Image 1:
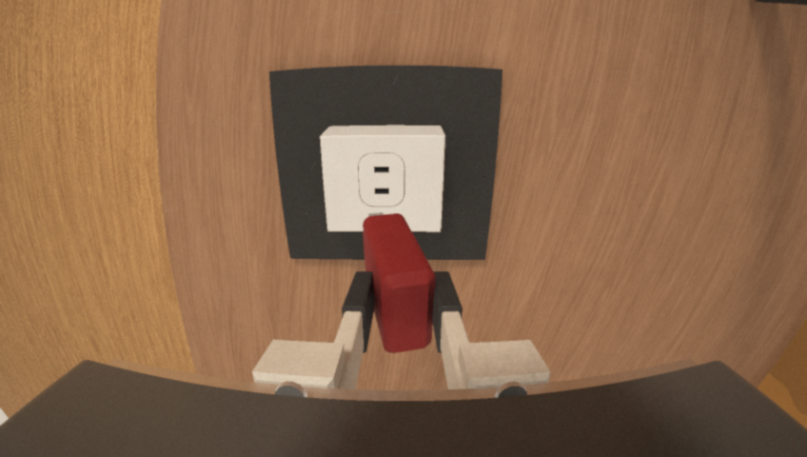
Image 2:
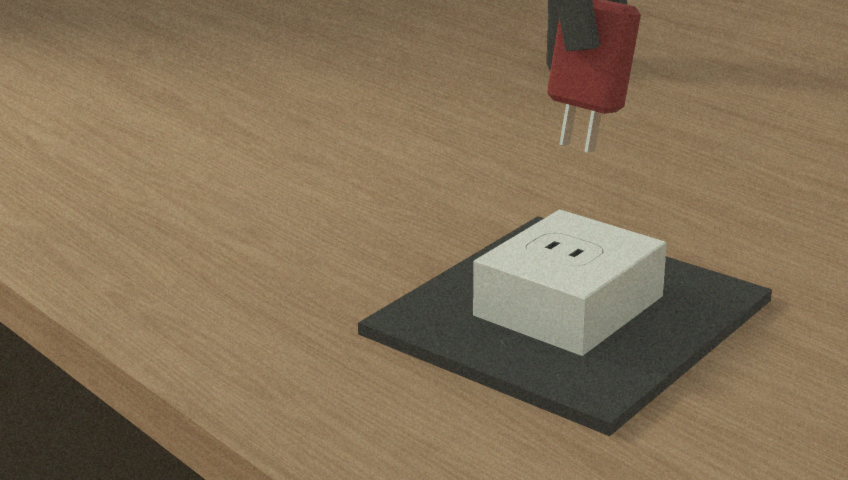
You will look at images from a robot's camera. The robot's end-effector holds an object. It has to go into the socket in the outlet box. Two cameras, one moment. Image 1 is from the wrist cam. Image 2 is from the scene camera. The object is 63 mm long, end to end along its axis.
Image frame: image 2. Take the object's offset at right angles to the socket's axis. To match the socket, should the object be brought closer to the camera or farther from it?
Farther
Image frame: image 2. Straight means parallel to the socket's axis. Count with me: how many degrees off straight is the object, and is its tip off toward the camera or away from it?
11 degrees, toward the camera.
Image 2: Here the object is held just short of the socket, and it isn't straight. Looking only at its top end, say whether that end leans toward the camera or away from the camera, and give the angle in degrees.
Away from the camera, 11°
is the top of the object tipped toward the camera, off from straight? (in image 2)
no
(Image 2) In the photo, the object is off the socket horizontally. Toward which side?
The right side
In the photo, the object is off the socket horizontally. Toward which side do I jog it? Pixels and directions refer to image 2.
The left side
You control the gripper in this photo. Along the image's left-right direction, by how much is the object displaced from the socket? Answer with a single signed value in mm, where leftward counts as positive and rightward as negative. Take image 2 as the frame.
-3.7 mm
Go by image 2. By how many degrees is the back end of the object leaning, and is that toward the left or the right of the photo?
7°, toward the right.
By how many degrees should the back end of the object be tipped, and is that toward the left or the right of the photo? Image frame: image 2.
7°, toward the left.
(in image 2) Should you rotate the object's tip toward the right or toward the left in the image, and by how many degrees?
Toward the right, 7°
